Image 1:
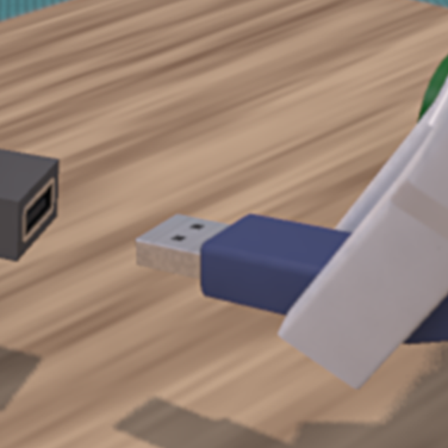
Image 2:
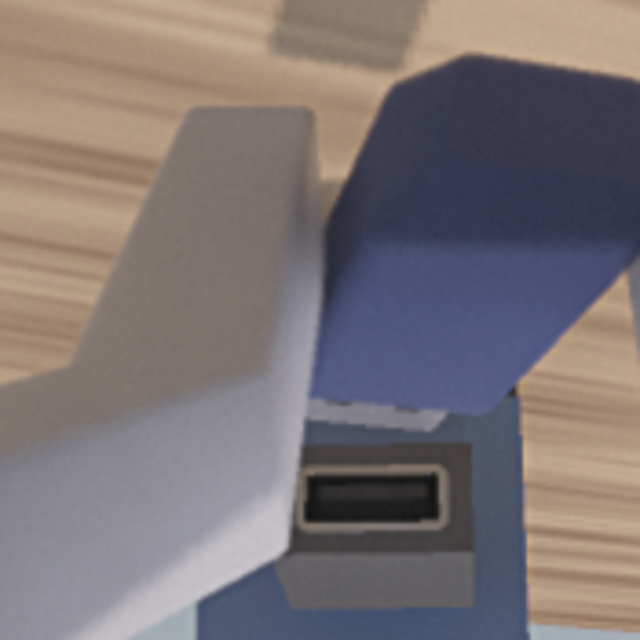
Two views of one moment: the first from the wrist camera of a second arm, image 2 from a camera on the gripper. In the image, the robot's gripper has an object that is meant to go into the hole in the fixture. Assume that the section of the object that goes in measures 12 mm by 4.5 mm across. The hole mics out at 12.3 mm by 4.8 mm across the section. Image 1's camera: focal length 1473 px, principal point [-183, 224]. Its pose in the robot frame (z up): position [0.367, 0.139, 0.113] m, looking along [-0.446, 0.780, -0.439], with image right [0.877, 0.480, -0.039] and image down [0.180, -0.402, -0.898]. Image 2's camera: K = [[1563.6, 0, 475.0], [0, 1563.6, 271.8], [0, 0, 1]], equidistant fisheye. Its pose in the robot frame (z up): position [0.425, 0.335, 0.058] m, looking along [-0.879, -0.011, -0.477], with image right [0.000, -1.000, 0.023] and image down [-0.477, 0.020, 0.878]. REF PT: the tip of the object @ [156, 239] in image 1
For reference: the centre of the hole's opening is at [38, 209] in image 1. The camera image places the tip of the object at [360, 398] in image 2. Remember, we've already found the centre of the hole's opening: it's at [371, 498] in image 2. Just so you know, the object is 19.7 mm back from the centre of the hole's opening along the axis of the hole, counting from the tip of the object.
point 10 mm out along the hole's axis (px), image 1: [98, 220]
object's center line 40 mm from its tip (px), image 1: [407, 292]
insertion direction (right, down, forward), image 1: [-0.88, -0.18, 0.45]
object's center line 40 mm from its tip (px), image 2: [503, 191]
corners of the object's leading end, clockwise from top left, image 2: [287, 363], [434, 378], [432, 432], [284, 417]
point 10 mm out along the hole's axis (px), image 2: [364, 457]
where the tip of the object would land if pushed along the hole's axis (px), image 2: [374, 485]
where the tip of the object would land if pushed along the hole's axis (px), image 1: [38, 216]
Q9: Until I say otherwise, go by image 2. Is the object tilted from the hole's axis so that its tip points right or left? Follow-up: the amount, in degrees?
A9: left, 14.1 degrees
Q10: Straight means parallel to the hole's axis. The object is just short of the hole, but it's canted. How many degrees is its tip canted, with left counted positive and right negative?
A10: +14.1°
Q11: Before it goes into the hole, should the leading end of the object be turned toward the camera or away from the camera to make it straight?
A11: toward
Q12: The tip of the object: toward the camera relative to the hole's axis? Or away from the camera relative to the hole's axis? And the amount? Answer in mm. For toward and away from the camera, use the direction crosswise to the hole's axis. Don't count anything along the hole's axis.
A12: away, 1 mm
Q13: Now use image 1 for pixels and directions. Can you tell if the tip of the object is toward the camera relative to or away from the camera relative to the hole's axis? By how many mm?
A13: 0 mm
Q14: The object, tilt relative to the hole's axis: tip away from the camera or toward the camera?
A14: away
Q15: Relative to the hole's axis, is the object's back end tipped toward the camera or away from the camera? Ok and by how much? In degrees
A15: toward, 16.7 degrees
